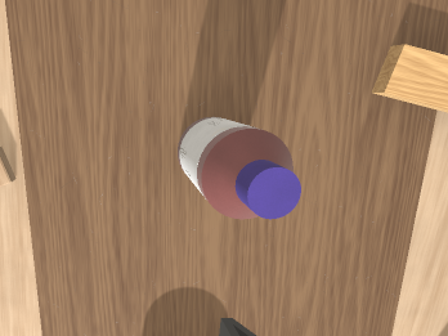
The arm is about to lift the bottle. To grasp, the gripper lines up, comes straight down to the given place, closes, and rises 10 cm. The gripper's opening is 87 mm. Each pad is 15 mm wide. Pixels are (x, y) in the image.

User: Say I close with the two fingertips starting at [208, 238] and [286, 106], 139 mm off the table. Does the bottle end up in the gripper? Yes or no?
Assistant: Yes
